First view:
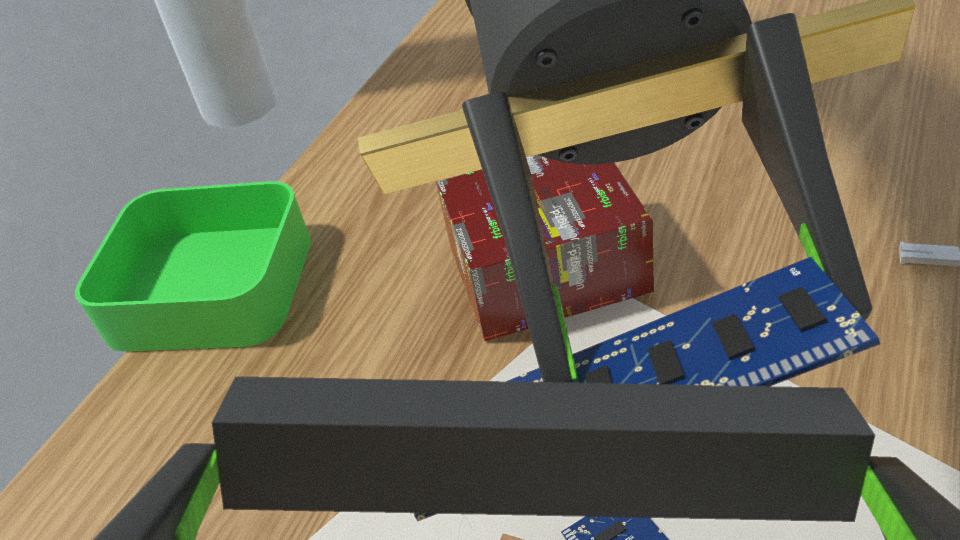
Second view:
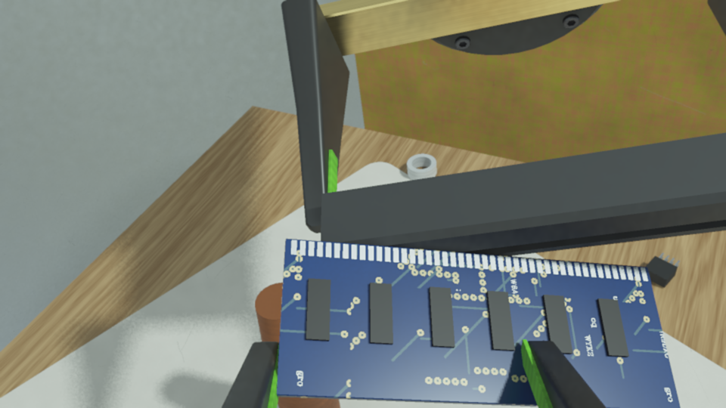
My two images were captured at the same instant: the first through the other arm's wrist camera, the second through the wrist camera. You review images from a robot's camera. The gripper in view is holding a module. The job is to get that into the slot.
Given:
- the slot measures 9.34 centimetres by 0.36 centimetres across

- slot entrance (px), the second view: [538, 245]

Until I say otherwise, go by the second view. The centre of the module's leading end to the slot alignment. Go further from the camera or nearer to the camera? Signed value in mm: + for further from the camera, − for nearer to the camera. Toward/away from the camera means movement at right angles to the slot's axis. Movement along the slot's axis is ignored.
-1
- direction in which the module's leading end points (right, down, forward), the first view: [-0.01, 0.41, -0.91]
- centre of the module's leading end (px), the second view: [474, 254]
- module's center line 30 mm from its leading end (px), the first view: [614, 353]

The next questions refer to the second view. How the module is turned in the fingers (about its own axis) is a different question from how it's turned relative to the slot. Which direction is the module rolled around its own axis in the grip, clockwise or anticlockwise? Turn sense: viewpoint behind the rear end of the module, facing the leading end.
clockwise
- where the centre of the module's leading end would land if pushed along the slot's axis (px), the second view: [473, 253]
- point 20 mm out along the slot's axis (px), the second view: [550, 326]
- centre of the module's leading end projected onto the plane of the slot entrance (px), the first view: [635, 435]

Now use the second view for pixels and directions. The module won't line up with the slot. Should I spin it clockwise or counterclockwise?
Spin it 27° counterclockwise.
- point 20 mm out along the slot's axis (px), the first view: [545, 376]
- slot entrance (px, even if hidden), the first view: [552, 433]
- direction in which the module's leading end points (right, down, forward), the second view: [-0.01, -0.87, 0.49]
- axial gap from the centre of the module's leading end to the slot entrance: 0 mm

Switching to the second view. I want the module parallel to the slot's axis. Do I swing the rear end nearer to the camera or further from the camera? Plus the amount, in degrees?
0°
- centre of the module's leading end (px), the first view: [635, 435]

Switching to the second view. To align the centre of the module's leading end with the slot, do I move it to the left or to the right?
right

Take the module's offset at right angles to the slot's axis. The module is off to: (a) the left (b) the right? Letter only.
a
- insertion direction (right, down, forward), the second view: [-0.01, -0.87, 0.49]

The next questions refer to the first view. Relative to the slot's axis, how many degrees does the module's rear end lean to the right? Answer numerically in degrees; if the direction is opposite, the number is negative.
0

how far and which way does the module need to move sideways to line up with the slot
15 mm left

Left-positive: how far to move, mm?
15 mm
